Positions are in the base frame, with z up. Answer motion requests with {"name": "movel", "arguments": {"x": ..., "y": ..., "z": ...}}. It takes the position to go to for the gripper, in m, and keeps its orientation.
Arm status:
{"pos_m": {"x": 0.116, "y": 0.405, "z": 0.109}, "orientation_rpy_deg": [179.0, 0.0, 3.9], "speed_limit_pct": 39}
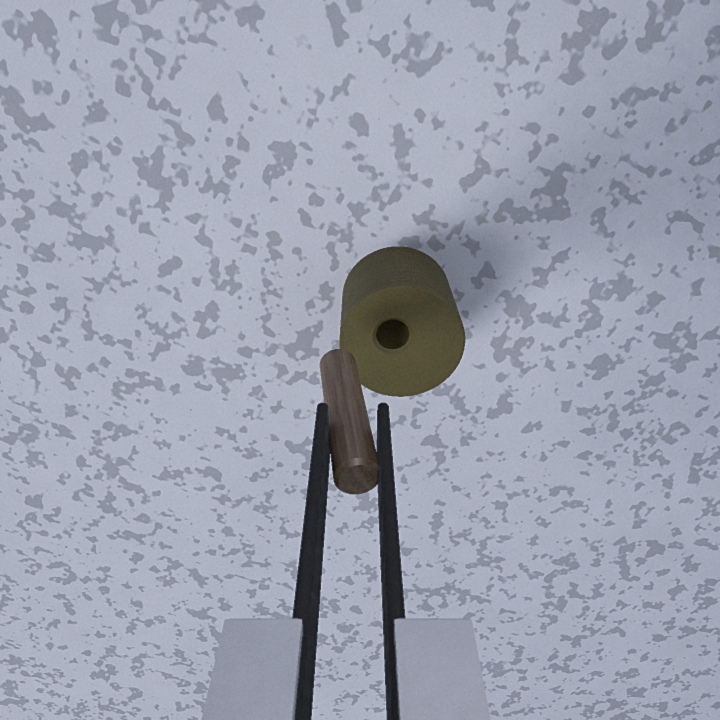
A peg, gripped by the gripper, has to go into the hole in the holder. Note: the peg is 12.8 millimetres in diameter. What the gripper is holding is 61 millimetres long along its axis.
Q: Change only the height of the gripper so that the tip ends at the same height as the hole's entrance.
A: {"name": "movel", "arguments": {"x": 0.116, "y": 0.405, "z": 0.084}}
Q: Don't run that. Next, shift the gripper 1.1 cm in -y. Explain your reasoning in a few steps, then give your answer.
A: Now at {"x": 0.116, "y": 0.405, "z": 0.109}
Move by {"x": 0.000, "y": -0.011, "z": 0.000}
x: 0.116 + 0.000 = 0.116
y: 0.405 - 0.011 = 0.394
z: 0.109 + 0.000 = 0.109
Final answer: {"name": "movel", "arguments": {"x": 0.116, "y": 0.394, "z": 0.109}}
